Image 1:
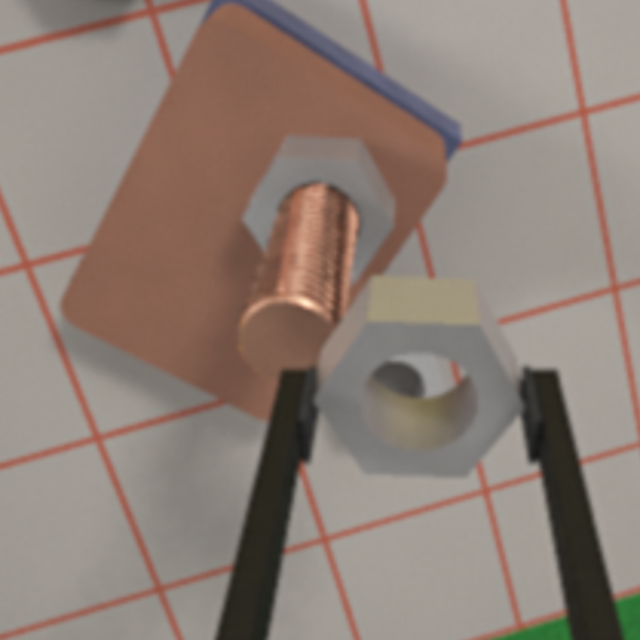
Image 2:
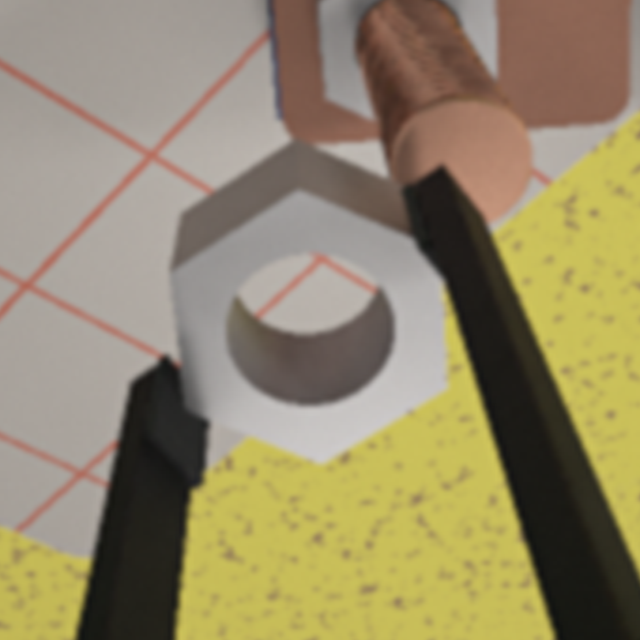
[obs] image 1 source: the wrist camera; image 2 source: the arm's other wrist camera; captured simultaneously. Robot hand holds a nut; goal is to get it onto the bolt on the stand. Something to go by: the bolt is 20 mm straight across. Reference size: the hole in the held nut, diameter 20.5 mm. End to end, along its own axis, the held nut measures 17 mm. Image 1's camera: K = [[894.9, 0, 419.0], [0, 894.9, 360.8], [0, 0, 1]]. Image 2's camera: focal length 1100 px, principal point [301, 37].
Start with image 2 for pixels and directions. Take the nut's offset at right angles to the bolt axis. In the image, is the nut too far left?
Yes
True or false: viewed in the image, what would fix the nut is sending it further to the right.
True
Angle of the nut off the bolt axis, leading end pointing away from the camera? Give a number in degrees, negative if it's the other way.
0
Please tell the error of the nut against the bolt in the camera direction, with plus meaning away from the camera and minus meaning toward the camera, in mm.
+9 mm
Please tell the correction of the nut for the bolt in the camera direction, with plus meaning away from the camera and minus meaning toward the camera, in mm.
-9 mm
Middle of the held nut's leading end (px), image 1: [419, 353]
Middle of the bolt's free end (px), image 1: [288, 343]
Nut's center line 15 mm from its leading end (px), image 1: [419, 397]
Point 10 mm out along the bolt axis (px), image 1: [281, 371]
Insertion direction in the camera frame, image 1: [0.00, -0.52, 0.85]
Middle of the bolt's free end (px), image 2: [462, 165]
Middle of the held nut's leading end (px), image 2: [306, 265]
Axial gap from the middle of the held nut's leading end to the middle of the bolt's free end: 1 mm
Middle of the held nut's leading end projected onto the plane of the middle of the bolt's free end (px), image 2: [306, 261]
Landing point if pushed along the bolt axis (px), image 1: [419, 350]
